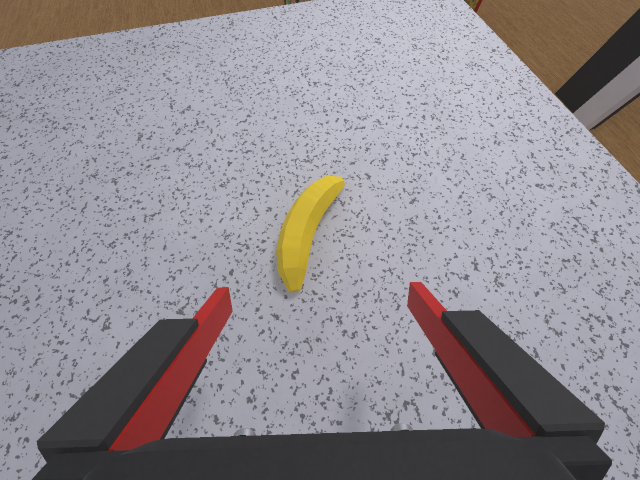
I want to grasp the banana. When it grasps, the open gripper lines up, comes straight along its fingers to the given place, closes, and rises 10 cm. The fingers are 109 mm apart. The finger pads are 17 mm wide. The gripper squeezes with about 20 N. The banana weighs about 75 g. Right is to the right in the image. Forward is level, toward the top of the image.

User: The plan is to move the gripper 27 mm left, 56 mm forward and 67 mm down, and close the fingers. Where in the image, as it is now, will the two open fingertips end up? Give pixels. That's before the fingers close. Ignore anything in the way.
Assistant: (237, 249) and (348, 246)

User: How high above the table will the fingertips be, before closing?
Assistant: 13 mm

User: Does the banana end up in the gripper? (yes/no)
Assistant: yes

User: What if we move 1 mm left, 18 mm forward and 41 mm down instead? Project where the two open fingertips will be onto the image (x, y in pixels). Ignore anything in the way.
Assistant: (251, 282) and (385, 278)

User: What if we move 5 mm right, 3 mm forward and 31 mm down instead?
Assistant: (254, 300) and (399, 296)
